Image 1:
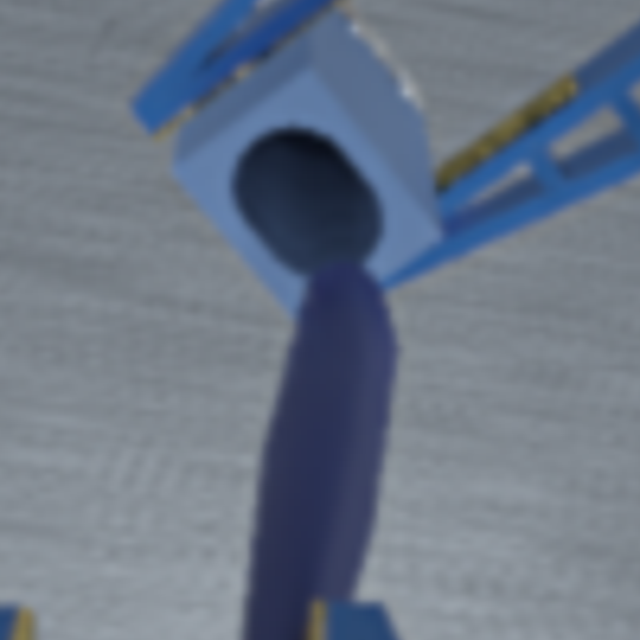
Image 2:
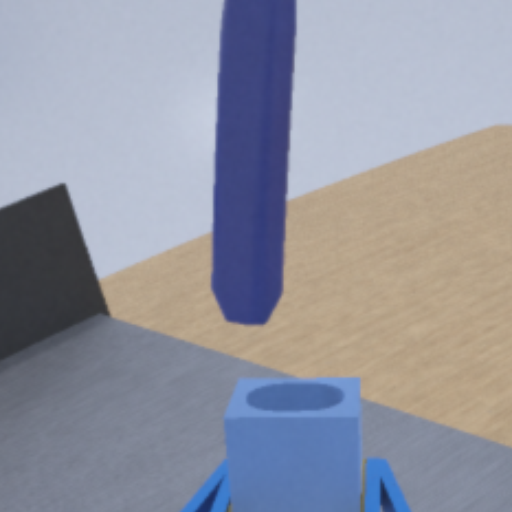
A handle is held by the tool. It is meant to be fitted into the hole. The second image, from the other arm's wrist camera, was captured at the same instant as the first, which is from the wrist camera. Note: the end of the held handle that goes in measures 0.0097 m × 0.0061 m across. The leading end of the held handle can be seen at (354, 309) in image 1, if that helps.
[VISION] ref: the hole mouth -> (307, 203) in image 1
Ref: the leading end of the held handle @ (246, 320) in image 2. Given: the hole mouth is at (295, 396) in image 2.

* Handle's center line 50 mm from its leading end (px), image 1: (301, 574)
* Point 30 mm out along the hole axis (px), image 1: (308, 337)
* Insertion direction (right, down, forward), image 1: [-0.01, -0.41, 0.91]
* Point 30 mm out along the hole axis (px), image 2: (286, 170)
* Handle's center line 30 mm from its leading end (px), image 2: (255, 86)
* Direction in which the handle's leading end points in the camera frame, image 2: [-0.07, 0.92, 0.39]
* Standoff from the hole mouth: 10.6 mm
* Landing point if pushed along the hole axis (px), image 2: (250, 396)
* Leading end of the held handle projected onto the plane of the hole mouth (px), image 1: (351, 263)

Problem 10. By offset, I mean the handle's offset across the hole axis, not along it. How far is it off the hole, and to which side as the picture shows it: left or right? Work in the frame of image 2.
5.9 mm to the left

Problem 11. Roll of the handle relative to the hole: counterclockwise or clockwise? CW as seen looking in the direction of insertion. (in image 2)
Clockwise

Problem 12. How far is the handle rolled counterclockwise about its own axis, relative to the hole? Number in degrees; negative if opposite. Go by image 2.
-22

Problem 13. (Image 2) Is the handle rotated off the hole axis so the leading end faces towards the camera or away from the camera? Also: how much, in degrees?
Towards, 2 deg

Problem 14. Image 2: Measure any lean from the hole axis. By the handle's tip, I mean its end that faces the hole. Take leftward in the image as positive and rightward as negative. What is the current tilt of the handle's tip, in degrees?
5°

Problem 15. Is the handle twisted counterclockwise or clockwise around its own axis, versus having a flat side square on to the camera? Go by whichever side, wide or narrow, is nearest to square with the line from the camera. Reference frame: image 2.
Clockwise

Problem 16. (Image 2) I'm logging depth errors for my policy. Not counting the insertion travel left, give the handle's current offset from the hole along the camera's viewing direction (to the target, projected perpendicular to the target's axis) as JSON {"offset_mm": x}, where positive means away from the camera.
{"offset_mm": 1.1}

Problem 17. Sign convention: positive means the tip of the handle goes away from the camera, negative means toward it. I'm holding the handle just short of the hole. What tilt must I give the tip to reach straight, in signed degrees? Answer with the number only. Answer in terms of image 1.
-2
